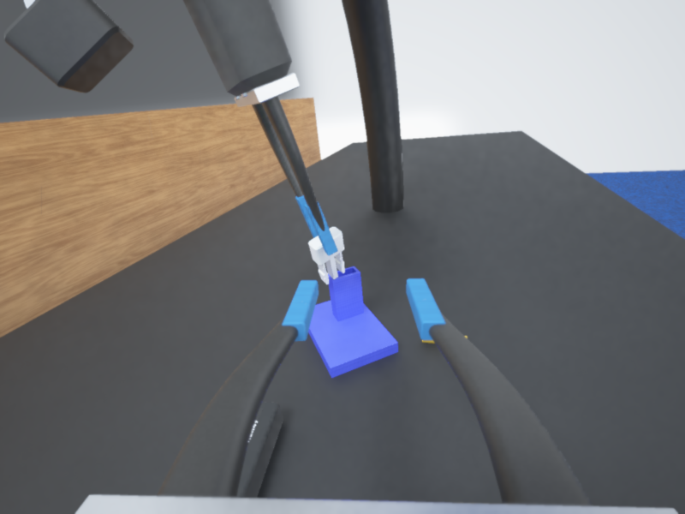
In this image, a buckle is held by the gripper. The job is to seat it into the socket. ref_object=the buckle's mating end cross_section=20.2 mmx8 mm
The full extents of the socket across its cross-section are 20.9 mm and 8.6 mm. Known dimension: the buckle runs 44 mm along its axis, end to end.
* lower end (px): [333, 275]
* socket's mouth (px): [343, 272]
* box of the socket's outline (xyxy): [330, 267, 357, 278]
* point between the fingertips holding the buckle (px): [326, 246]
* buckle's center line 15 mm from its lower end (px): [330, 263]
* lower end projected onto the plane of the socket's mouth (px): [333, 279]

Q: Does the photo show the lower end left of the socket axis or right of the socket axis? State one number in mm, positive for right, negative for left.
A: -8.8

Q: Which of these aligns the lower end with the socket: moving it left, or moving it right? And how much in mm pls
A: 8.8 mm right

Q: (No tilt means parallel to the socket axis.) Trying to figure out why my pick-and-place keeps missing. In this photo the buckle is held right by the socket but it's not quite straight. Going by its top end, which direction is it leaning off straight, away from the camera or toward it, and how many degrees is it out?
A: Toward the camera, 21°

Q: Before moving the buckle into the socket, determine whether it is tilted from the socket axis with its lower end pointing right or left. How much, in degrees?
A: 2° right

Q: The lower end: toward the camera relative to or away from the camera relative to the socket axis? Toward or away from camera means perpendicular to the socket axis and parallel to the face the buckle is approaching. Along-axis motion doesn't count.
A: toward

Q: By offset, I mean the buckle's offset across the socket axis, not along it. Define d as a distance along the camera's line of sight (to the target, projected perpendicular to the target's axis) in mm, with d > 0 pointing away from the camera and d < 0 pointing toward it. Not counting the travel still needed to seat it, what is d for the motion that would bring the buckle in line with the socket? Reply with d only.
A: 8.3

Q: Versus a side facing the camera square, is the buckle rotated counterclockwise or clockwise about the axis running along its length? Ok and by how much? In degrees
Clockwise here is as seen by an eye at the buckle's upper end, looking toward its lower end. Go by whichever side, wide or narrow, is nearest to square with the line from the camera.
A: 29° counterclockwise

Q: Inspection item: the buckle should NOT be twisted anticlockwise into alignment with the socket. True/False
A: True

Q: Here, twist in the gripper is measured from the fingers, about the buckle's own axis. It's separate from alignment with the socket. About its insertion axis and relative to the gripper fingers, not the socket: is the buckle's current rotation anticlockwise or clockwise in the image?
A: anticlockwise
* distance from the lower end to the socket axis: 12.1 mm
